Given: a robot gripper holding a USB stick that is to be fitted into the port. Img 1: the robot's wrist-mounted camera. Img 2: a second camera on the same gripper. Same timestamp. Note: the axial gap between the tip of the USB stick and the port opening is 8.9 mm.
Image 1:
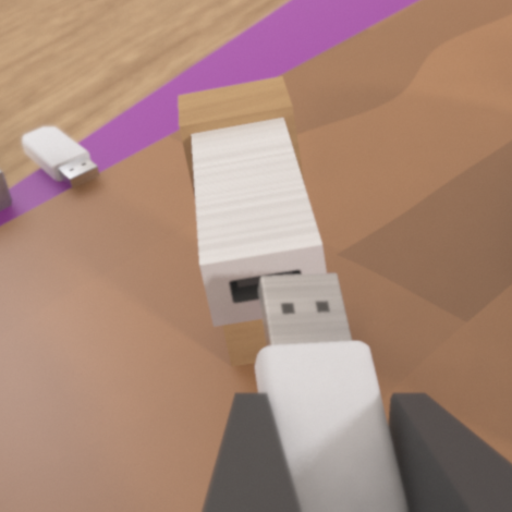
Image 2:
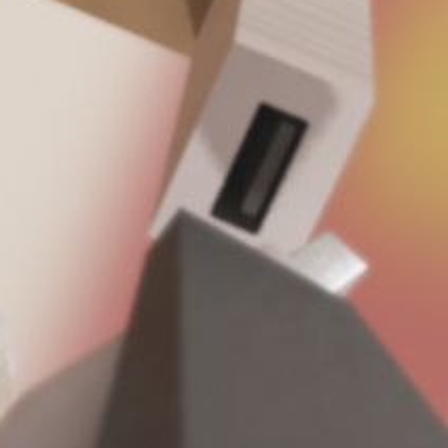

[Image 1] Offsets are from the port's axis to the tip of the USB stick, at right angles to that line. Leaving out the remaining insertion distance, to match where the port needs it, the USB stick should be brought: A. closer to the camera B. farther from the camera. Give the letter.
B

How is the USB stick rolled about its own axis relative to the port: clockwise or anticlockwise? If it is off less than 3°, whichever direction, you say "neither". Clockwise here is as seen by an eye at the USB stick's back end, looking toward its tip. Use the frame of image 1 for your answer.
clockwise

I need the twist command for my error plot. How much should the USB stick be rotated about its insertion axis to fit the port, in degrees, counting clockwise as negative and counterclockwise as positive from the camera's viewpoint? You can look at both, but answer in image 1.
11.5°

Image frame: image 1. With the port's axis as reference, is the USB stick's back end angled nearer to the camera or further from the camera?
further
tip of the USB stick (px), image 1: [296, 280]
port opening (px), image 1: [266, 286]
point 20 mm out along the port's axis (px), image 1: [281, 370]
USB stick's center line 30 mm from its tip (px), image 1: [335, 484]
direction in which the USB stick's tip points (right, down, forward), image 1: [-0.06, -0.74, 0.66]
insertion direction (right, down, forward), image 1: [0.00, -0.41, 0.91]
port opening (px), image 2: [258, 169]
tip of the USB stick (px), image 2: [308, 296]
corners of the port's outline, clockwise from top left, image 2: [260, 99], [311, 121], [257, 237], [207, 215]
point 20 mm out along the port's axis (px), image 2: [245, 283]
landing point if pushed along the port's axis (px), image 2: [310, 245]
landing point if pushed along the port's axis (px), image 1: [289, 247]
